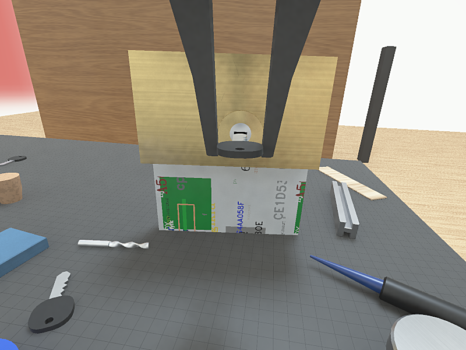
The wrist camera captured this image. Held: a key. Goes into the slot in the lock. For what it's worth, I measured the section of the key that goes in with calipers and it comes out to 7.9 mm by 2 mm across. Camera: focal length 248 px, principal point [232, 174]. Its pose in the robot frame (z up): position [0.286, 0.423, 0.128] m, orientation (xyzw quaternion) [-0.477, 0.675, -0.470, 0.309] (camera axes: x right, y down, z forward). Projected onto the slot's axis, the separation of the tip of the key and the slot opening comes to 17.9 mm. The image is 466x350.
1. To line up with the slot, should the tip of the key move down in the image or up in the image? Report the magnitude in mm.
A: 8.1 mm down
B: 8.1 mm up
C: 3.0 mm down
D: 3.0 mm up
C
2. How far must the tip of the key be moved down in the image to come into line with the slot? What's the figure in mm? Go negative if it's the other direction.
3.0
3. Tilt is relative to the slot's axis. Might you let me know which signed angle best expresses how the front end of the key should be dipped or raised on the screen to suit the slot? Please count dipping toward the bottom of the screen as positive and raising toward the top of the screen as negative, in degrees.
-2°
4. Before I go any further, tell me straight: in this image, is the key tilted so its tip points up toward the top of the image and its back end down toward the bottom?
No
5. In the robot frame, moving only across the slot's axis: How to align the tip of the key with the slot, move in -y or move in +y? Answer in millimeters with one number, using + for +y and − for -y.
-0.4
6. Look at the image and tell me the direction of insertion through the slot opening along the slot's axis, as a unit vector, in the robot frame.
[0.93, -0.37, 0.00]
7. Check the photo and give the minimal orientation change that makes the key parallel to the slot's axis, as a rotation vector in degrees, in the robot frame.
[-1, -2, 1]
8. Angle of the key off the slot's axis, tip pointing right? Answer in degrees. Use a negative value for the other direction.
1
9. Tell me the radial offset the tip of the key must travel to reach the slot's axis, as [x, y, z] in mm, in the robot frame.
[-0.1, -0.4, -2.9]
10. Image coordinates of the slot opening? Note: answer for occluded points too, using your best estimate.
[240, 133]
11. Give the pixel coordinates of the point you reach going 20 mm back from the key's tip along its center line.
[240, 142]
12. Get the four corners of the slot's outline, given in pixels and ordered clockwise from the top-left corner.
[233, 131], [247, 132], [246, 136], [233, 135]
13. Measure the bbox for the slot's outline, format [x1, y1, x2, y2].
[233, 131, 247, 136]
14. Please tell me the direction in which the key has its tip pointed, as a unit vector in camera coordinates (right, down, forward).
[0.03, -0.34, 0.94]
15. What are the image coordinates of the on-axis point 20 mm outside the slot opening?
[240, 141]
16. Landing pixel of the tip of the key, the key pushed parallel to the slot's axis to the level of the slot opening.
[240, 129]
